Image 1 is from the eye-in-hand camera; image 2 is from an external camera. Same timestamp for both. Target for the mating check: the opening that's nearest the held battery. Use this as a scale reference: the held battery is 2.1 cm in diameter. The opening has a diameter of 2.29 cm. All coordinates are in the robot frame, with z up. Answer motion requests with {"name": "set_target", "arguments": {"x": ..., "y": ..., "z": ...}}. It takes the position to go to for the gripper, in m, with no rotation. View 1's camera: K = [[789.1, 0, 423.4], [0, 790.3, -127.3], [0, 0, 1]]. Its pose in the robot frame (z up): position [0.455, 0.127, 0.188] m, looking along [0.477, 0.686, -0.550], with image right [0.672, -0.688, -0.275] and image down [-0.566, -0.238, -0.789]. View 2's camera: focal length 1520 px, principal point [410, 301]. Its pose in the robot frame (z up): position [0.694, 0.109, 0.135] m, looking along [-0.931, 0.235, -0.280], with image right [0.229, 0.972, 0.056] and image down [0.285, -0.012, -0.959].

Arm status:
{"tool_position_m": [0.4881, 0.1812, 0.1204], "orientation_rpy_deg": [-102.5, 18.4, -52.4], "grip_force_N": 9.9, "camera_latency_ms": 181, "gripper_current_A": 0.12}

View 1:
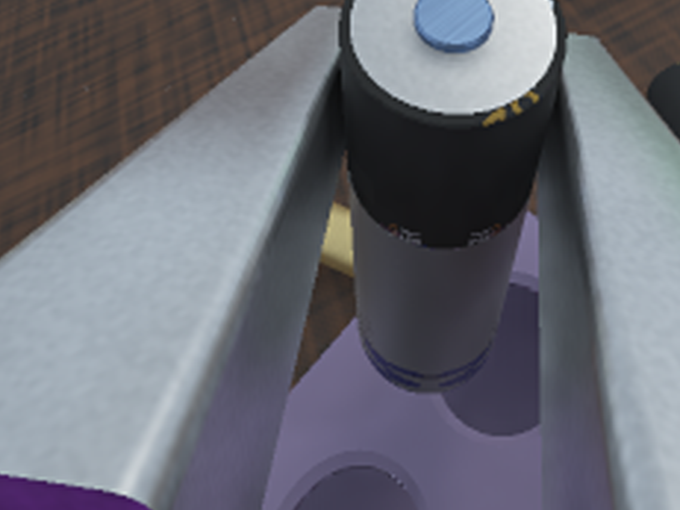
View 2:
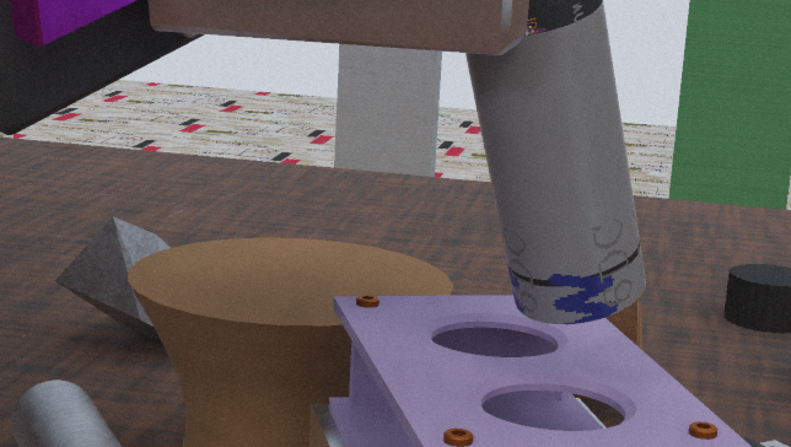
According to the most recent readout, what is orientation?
[-102.5, 18.4, -52.4]
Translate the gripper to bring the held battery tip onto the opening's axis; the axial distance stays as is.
{"name": "set_target", "arguments": {"x": 0.4941, "y": 0.1761, "z": 0.1204}}
